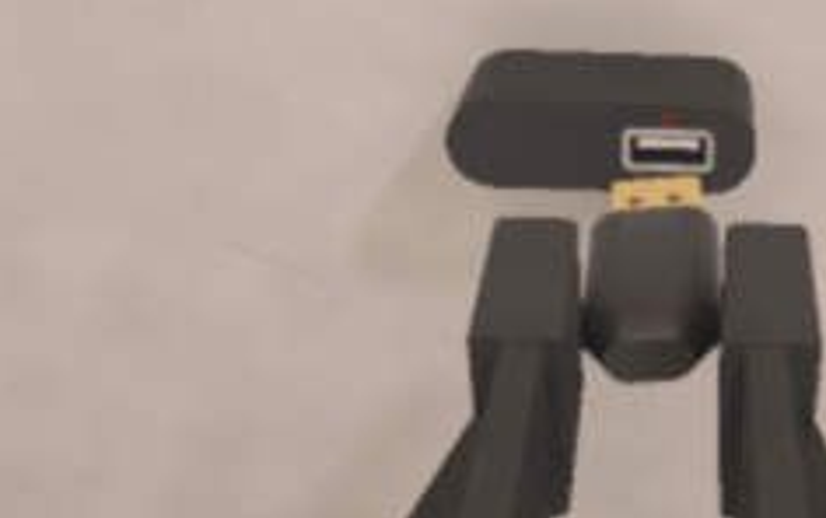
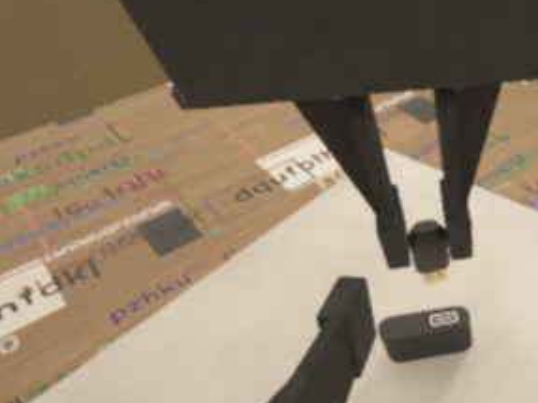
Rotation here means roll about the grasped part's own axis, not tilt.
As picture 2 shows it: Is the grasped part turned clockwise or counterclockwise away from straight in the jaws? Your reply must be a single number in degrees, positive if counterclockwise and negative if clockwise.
+7.2
